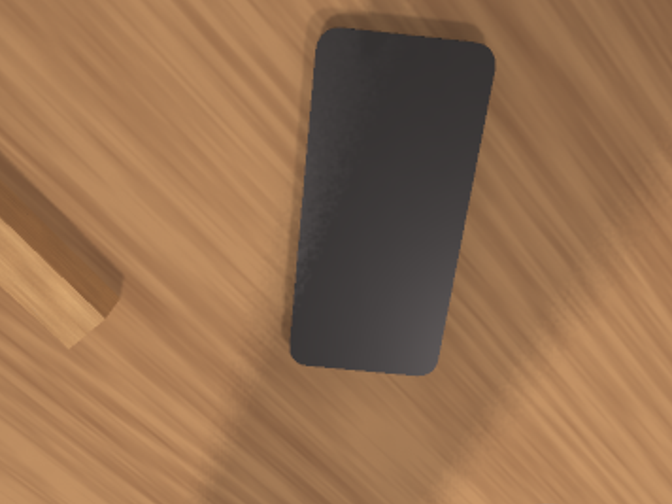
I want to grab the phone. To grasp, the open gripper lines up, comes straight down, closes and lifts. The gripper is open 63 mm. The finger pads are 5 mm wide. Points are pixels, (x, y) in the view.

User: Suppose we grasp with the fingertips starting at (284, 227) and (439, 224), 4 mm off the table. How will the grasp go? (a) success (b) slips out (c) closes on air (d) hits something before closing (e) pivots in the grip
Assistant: d
